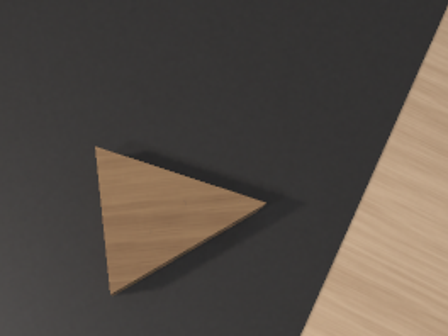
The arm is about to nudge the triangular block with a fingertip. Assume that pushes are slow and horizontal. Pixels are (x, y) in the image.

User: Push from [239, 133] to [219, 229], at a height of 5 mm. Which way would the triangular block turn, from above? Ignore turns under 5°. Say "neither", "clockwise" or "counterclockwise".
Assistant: clockwise

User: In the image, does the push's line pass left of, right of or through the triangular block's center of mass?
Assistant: Right of it

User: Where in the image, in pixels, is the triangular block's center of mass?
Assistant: [156, 218]

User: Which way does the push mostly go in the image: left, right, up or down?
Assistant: down
